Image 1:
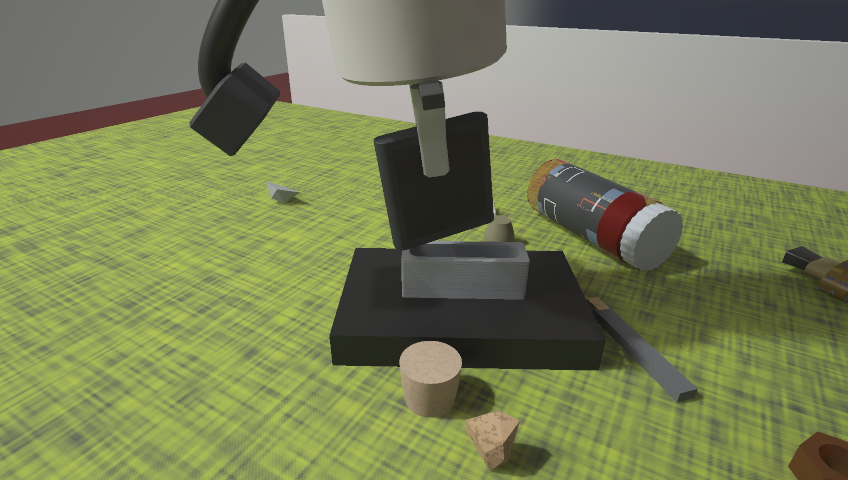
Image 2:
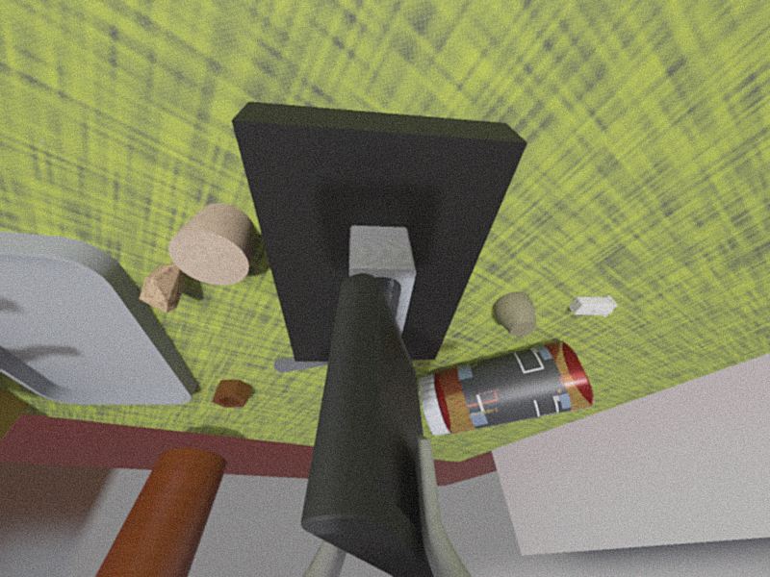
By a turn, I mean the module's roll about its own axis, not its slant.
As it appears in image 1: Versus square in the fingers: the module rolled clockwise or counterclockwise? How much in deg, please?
counterclockwise, 17 degrees
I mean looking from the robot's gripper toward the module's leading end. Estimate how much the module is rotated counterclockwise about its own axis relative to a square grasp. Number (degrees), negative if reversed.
17
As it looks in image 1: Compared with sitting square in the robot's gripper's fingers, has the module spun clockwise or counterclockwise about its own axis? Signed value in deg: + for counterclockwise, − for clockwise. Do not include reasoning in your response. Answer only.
17
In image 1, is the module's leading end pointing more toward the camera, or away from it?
away
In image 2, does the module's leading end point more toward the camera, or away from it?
away
